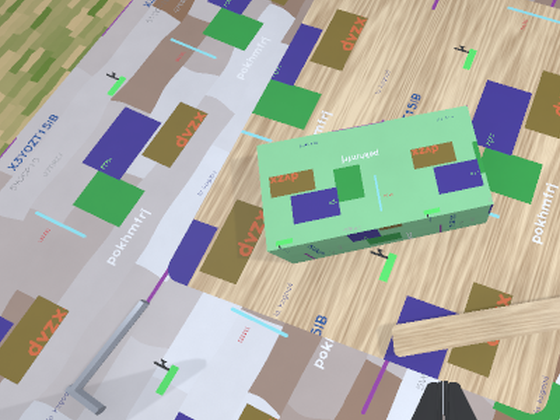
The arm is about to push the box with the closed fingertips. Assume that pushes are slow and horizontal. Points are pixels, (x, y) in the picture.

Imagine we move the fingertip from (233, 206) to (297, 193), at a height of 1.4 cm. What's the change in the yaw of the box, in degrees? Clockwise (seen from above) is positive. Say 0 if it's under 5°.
0
